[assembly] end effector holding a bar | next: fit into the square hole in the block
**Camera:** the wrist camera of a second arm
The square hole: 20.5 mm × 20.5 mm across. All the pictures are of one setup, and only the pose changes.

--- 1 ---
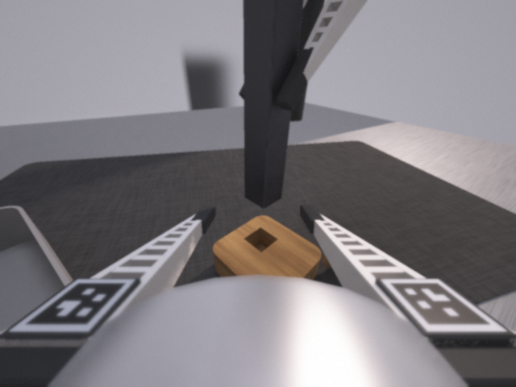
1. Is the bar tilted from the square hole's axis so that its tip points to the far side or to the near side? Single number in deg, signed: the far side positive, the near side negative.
0.0

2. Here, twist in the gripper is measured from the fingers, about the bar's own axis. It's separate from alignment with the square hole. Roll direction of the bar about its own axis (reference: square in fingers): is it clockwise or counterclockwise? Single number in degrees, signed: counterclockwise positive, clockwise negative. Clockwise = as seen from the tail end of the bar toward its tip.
0.0
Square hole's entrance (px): (260, 239)
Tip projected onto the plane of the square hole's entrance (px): (260, 239)

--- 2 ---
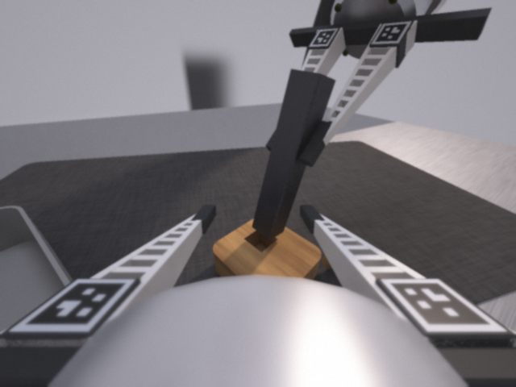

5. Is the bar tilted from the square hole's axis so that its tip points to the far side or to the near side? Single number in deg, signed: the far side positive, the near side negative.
-5.0

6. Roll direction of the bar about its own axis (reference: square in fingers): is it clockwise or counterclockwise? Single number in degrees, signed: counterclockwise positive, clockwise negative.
2.3
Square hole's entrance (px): (260, 239)
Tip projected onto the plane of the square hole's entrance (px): (267, 237)

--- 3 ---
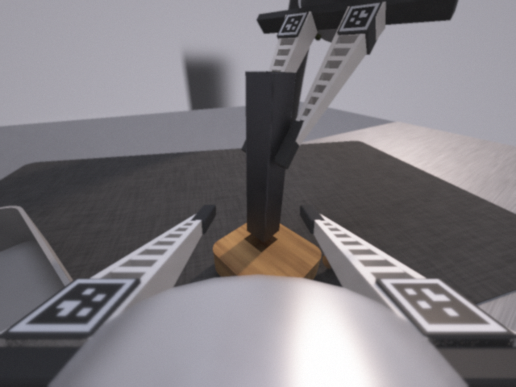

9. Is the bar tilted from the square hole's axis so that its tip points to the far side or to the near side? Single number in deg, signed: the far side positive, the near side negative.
-0.1

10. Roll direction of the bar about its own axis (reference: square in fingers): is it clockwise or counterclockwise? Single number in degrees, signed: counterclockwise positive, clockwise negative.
0.0
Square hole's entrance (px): (260, 239)
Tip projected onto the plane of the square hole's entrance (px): (262, 236)

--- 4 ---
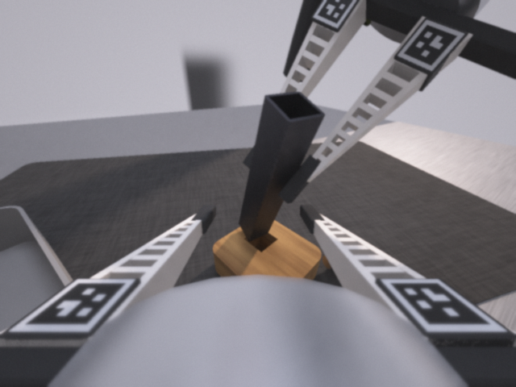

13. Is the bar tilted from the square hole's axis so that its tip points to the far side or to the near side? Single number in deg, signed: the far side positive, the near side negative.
19.8

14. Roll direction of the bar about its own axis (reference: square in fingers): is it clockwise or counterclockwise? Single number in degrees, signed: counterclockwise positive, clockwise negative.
-14.3
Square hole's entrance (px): (260, 239)
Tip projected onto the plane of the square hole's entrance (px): (253, 231)

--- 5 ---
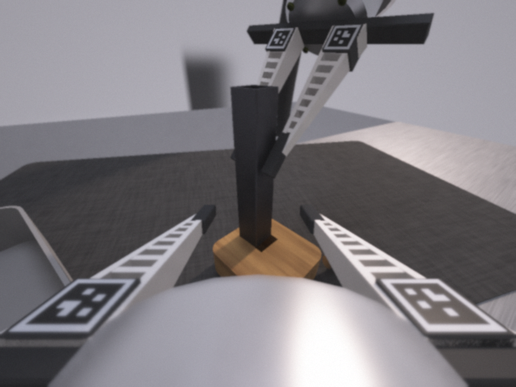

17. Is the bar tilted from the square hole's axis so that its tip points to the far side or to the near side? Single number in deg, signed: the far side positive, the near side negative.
-0.2

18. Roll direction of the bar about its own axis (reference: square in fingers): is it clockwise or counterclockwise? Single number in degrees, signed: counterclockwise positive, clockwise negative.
0.0
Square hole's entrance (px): (260, 239)
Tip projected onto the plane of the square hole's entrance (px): (255, 235)
